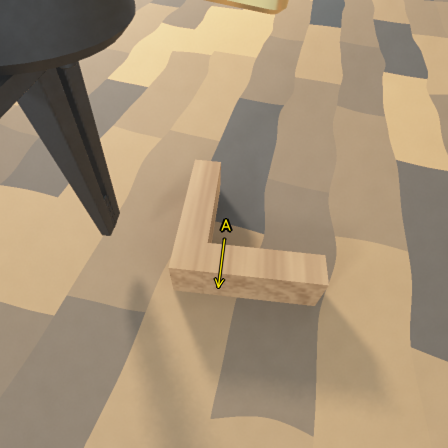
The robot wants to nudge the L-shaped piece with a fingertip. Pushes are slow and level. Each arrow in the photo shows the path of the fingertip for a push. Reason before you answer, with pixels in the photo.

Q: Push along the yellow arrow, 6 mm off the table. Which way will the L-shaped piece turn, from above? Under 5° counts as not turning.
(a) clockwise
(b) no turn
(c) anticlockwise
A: Center of mass: [224, 242]
Path: [224, 238] to [218, 287]
Looking along the push, its line passes 1 mm right of the center of mass.
That leaves almost no lever to turn it.
Answer: b
